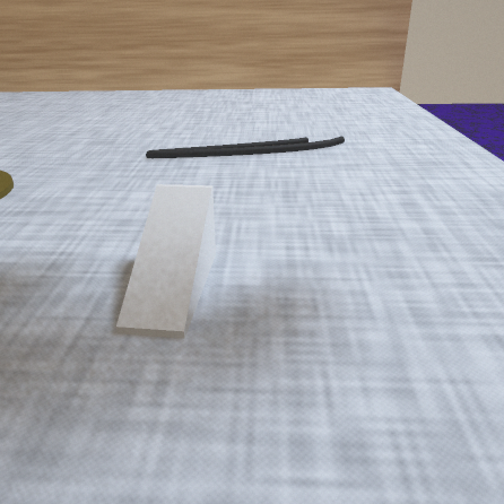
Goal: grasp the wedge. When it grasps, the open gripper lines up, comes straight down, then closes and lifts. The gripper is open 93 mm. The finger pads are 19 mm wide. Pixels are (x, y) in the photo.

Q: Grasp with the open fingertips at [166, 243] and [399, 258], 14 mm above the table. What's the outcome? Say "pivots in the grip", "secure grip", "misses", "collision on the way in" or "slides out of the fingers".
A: collision on the way in
